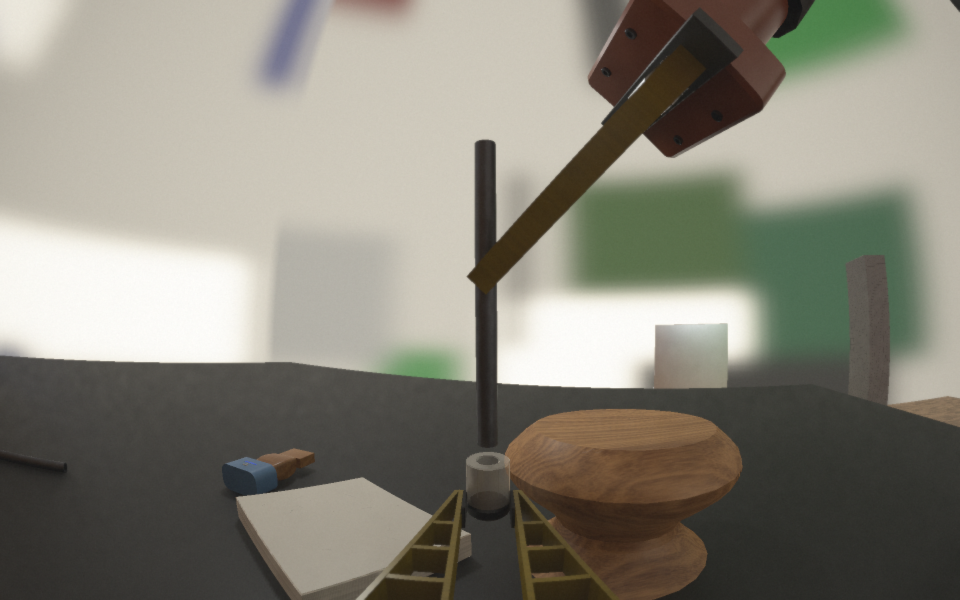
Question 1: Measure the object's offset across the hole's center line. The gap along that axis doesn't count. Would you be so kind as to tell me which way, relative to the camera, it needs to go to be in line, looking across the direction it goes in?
Toward the camera
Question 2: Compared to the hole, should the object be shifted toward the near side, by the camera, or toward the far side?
Toward the near side, 2.3 mm.
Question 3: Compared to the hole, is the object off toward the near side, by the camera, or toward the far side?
Toward the far side, 2.3 mm.
